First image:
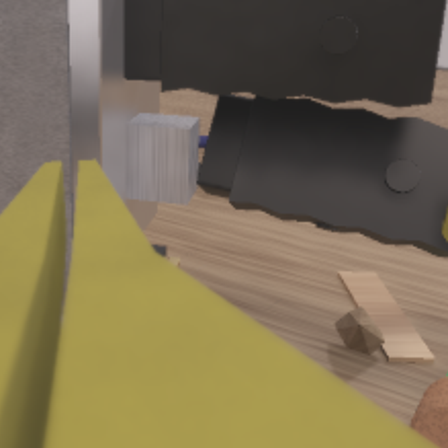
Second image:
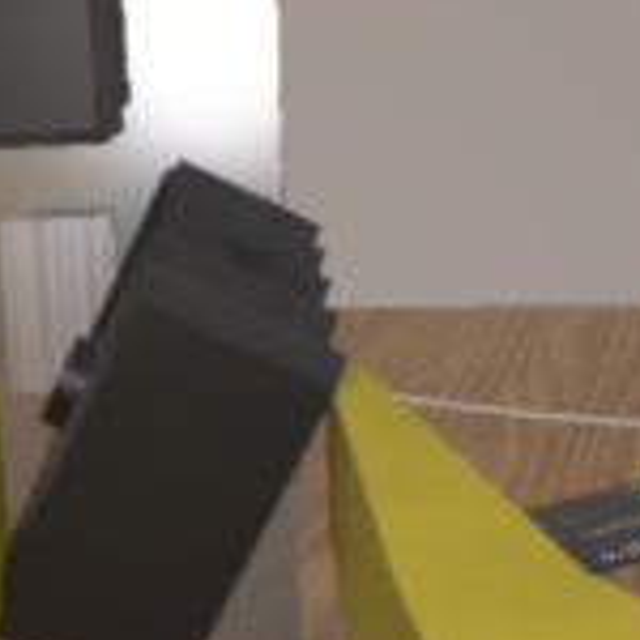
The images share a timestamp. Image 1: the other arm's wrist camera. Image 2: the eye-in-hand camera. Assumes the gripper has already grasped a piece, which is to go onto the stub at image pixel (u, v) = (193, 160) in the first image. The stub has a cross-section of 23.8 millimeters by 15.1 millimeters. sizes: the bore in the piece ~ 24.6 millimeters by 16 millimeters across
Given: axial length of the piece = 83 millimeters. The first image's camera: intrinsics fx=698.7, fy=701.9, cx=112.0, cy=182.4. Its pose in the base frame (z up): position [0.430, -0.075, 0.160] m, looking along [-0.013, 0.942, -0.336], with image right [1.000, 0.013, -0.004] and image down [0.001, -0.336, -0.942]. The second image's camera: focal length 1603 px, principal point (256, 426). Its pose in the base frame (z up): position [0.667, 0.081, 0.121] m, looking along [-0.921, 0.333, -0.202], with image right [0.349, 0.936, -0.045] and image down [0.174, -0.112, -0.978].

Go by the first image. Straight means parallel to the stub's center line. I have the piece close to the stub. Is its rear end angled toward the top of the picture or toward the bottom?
Bottom
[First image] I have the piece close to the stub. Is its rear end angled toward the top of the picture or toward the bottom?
Bottom
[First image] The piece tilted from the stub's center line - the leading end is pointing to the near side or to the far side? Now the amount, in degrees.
2° to the far side
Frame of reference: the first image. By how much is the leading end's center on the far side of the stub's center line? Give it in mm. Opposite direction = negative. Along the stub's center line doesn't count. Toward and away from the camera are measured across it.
17.3
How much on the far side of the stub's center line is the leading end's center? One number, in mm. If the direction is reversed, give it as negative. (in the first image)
17.3
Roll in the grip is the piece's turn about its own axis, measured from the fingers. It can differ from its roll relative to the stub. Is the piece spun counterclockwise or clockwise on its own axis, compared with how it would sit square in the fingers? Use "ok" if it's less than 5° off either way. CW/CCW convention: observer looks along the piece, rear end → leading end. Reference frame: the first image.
Clockwise
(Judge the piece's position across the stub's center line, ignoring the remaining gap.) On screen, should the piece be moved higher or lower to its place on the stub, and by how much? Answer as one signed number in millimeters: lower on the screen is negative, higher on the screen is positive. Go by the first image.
-5.6 mm
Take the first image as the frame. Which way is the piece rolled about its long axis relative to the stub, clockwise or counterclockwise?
Clockwise
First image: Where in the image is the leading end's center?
(212, 144)
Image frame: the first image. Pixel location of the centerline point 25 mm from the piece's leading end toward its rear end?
(288, 160)
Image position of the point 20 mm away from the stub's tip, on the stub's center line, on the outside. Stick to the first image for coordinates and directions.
(259, 166)
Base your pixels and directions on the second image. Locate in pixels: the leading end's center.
(194, 299)
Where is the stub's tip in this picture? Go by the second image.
(60, 305)
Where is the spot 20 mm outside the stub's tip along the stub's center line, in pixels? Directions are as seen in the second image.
(50, 325)
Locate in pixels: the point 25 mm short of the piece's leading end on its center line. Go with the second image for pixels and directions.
(185, 346)
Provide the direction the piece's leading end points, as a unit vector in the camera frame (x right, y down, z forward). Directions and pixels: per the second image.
[0.00, -0.30, 0.95]
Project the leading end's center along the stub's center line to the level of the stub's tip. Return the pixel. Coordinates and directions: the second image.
(193, 297)
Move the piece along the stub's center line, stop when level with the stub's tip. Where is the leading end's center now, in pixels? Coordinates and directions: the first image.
(205, 143)
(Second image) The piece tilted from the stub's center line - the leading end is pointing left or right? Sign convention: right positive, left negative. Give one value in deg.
3
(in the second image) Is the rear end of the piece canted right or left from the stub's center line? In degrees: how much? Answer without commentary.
3° left
